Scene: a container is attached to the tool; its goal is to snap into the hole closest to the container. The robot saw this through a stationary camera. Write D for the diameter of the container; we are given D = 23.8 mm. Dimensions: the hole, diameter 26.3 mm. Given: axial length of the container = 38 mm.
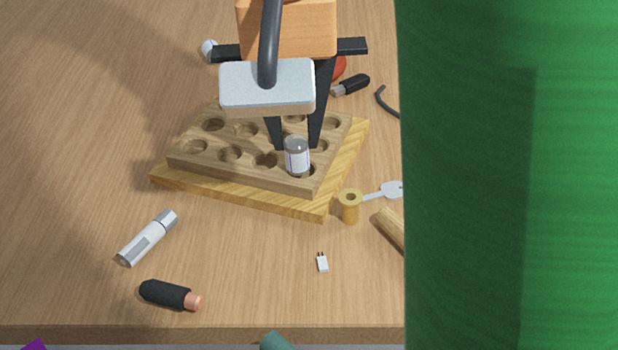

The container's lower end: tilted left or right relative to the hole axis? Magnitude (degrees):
right, 1°
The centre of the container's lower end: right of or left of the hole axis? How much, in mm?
left, 3.5 mm
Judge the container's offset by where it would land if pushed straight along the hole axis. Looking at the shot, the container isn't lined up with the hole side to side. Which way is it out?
Left
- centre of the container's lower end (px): (298, 169)
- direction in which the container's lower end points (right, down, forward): [0.05, 0.72, 0.69]
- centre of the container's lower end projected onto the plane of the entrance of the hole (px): (298, 169)
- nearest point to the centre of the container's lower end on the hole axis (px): (301, 168)
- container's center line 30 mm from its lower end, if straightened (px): (296, 145)
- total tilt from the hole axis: 2°
